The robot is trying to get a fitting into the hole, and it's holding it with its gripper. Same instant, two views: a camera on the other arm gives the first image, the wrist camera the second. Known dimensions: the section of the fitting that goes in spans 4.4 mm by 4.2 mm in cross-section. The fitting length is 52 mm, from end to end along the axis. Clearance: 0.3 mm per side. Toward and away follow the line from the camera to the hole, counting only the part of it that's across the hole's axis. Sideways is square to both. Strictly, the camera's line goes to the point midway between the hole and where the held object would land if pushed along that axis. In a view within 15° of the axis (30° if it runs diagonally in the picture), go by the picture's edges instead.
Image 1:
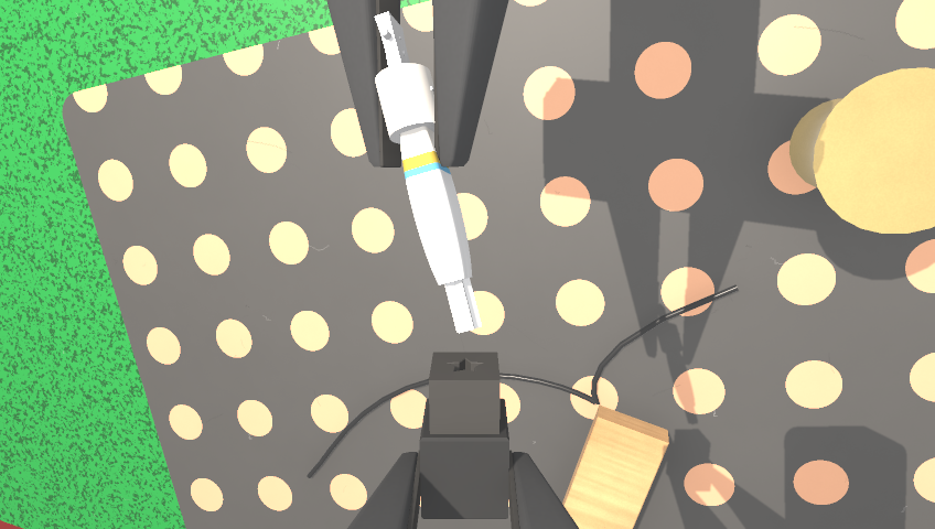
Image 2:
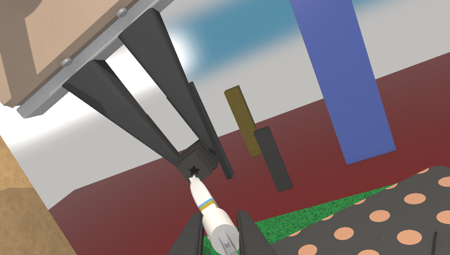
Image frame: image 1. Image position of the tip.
(468, 330)

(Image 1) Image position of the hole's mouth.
(464, 365)

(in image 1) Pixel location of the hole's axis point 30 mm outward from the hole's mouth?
(464, 179)

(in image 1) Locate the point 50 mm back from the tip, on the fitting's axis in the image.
(392, 34)

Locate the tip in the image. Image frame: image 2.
(193, 179)

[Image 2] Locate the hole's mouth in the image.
(194, 171)

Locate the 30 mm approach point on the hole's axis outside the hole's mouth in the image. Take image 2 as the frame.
(182, 203)

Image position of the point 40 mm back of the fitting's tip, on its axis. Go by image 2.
(223, 234)

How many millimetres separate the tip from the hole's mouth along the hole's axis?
5.5 mm

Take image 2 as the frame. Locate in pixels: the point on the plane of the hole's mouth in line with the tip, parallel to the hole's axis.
(195, 174)

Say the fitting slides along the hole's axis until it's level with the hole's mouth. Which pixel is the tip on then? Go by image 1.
(468, 361)

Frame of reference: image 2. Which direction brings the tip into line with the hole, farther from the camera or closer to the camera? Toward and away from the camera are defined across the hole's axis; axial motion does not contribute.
closer

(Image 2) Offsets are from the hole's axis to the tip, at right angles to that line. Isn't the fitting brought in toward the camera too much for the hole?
No

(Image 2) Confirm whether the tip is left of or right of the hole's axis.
right

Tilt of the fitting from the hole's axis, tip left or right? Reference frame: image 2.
left

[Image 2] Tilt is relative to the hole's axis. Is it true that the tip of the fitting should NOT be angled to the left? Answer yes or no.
yes

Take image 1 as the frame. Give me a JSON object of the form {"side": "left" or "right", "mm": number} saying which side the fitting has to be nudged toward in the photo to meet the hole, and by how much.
{"side": "left", "mm": 0.6}

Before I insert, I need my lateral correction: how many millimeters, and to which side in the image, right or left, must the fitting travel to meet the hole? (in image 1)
0.6 mm, left

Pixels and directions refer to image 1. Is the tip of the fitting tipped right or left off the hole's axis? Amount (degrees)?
right, 14 deg

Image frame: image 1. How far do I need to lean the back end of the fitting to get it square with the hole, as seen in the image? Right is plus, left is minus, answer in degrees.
14°
